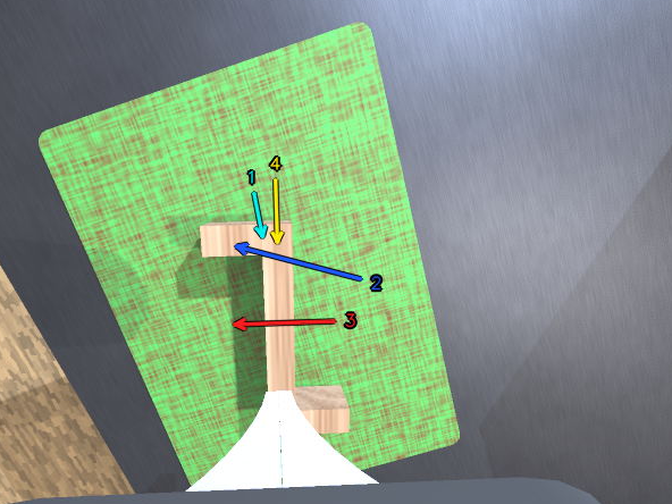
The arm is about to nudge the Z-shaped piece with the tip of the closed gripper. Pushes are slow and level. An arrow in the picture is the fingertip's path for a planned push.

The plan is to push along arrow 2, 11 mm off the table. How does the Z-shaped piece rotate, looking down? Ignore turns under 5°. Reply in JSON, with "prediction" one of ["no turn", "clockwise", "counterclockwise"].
{"prediction": "counterclockwise"}

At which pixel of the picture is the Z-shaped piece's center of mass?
[279, 328]

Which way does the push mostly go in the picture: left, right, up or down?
left

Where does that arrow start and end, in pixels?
From [360, 279] to [237, 246]
